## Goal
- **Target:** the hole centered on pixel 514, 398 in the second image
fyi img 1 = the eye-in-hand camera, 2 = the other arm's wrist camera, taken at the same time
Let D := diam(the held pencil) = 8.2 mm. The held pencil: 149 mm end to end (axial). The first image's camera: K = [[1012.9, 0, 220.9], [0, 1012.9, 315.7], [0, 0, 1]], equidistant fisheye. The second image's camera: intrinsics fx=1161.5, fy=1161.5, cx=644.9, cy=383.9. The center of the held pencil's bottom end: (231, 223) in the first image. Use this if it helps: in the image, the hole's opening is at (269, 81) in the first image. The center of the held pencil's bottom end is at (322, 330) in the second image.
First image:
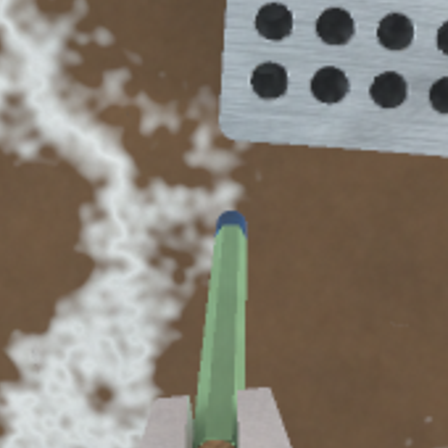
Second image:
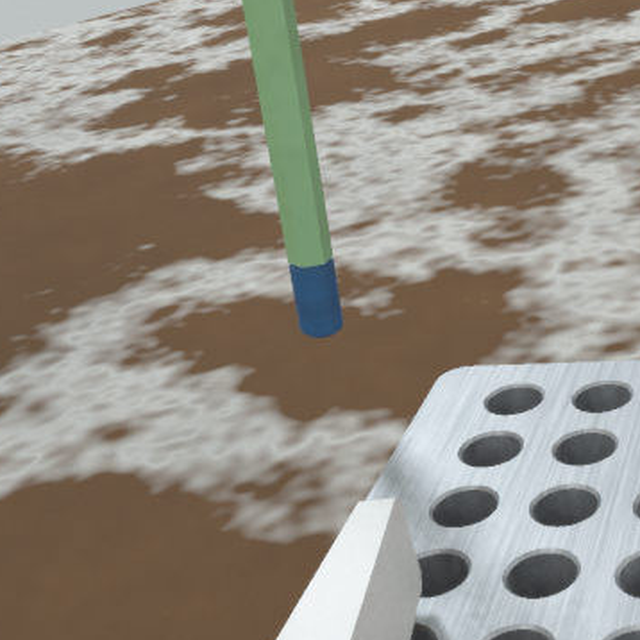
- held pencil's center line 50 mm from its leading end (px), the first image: (228, 279)
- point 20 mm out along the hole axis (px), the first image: (272, 99)
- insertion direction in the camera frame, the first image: [0.01, -0.44, 0.90]
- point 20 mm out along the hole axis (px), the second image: (494, 301)
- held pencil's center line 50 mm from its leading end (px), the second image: (279, 69)
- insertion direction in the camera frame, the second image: [0.12, 0.86, 0.49]
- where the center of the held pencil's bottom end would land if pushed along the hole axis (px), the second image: (337, 383)
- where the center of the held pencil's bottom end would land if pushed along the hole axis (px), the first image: (231, 209)
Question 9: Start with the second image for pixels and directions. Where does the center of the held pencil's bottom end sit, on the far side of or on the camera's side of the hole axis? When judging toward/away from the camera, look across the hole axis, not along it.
far side
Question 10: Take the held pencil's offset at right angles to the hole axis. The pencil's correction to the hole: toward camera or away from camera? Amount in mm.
Toward camera, 23.2 mm.
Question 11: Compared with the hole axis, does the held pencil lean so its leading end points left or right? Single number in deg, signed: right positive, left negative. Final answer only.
-6.0
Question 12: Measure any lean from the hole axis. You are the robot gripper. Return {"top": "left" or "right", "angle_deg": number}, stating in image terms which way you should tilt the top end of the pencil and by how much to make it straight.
{"top": "left", "angle_deg": 6.0}
